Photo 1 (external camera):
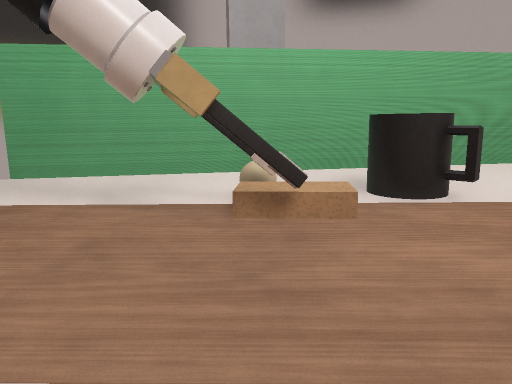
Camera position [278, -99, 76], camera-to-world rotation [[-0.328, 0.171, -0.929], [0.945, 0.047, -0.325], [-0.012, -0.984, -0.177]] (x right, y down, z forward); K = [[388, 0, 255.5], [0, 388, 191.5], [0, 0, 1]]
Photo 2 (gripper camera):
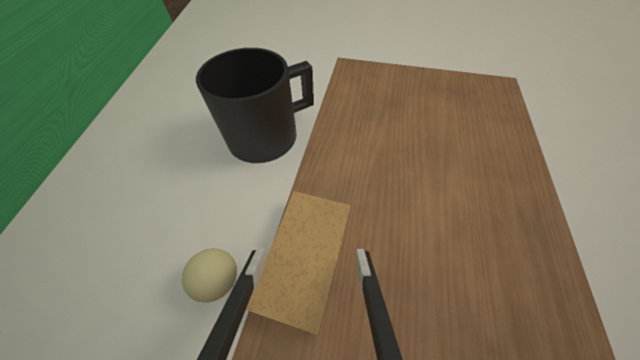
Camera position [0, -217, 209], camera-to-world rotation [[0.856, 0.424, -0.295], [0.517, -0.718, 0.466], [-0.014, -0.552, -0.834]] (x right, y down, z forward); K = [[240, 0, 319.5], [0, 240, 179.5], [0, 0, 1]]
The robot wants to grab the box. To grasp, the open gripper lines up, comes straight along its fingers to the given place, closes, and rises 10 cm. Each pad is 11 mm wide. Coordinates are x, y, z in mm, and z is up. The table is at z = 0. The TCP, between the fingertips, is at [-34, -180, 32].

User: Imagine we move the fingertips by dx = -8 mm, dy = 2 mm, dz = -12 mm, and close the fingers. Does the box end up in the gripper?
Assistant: Yes.
